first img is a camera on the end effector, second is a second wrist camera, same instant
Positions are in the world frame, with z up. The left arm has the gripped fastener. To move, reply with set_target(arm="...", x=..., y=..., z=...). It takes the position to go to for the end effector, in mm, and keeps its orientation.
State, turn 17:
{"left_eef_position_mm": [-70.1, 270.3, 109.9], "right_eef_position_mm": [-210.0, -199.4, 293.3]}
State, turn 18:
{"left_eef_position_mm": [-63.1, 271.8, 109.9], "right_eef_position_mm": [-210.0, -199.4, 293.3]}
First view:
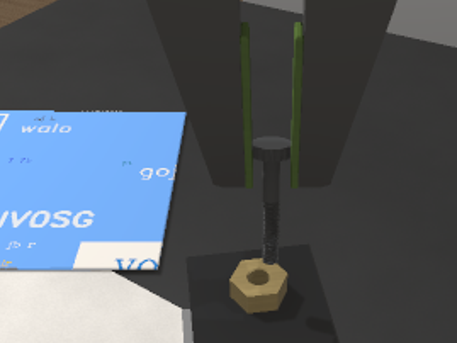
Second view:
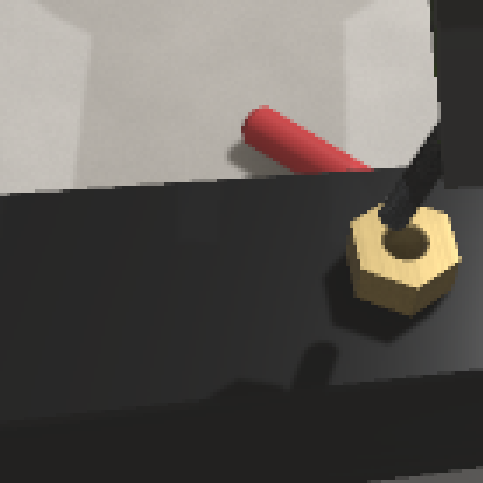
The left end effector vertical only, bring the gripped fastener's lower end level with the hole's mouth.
set_target(arm="left", x=-63.1, y=271.8, z=104.0)
